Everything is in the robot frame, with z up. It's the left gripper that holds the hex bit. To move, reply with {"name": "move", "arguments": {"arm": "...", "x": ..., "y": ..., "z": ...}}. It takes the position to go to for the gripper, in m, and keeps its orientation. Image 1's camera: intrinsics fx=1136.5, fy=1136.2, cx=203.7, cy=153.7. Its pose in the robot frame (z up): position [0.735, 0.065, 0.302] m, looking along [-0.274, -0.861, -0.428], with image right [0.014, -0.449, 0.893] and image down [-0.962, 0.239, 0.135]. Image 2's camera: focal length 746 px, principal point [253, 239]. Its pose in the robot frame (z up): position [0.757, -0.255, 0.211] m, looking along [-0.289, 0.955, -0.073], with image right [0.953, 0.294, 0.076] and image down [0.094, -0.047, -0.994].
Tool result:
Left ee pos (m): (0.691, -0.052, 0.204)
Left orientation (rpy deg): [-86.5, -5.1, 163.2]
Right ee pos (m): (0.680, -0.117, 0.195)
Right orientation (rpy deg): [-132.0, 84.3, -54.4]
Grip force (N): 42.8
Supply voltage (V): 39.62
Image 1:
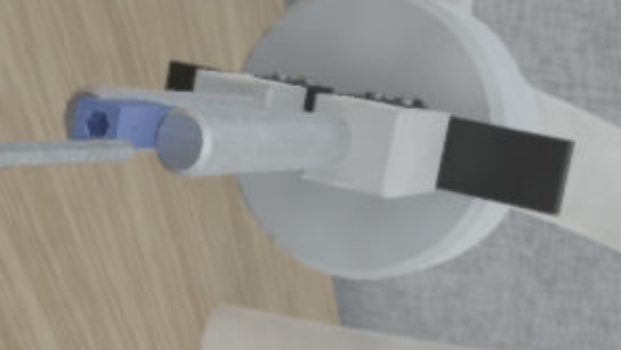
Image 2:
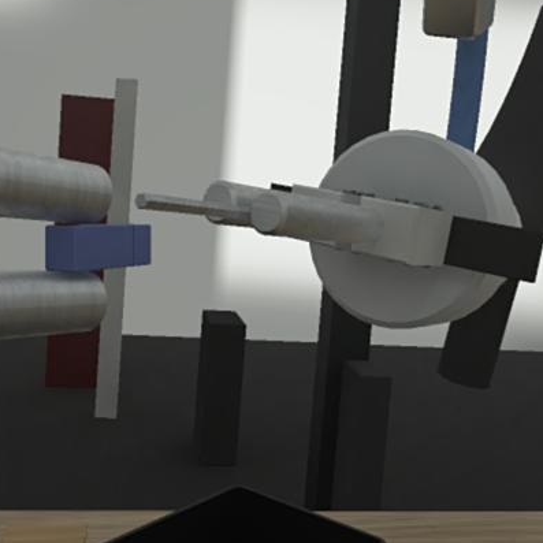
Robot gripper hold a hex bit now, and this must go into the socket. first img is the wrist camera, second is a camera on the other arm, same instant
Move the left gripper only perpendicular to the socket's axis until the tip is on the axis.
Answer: {"name": "move", "arguments": {"arm": "left", "x": 0.694, "y": -0.053, "z": 0.195}}
